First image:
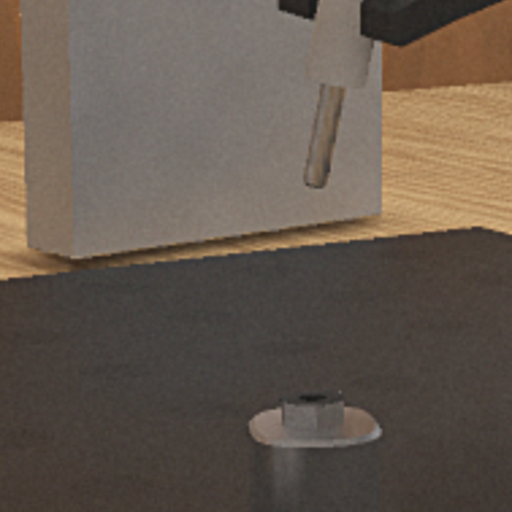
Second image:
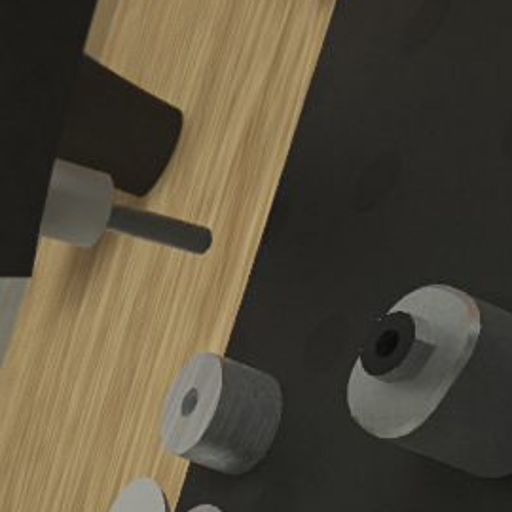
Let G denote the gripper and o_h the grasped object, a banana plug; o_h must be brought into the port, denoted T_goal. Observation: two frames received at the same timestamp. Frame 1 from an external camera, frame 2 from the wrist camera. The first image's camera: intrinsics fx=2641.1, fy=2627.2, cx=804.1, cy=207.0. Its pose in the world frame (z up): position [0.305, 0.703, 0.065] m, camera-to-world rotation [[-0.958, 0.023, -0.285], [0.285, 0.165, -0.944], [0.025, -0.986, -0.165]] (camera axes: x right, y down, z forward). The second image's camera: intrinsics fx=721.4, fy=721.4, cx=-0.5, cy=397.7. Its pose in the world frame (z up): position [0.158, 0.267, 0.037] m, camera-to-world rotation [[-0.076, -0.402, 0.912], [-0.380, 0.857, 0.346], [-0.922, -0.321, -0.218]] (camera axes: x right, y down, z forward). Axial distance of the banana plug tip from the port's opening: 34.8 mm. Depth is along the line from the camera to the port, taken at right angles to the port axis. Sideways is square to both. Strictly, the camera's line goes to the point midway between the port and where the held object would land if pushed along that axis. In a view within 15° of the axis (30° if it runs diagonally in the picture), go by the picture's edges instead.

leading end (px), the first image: [314, 185]
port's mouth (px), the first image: [312, 397]
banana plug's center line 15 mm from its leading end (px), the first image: [331, 97]
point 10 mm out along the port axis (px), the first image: [312, 338]
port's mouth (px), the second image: [386, 343]
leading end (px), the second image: [206, 242]
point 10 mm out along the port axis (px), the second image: [334, 321]
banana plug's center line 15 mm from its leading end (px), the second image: [114, 216]
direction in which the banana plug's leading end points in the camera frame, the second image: [0.93, 0.16, 0.34]
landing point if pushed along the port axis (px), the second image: [402, 326]
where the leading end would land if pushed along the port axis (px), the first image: [315, 393]

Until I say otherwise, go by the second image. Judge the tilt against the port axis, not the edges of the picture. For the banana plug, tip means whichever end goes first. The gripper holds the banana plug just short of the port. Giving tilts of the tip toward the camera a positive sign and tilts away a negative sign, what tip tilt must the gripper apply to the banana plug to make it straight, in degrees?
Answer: +10.0°

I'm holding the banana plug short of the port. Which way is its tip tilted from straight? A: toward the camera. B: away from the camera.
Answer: B

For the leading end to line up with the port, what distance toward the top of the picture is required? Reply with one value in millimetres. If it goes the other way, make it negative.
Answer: -3

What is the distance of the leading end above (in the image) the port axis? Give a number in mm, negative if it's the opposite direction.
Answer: +3

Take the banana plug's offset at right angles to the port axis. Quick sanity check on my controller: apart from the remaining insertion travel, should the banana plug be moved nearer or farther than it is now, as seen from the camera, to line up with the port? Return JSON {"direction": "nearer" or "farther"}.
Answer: {"direction": "farther"}

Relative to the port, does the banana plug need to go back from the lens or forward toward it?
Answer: Back from the lens, 1 mm.

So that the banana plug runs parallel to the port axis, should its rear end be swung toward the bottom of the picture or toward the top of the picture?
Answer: up

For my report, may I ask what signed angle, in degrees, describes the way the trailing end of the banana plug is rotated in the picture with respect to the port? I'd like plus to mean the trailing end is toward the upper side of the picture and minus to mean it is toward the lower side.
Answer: -6.3°
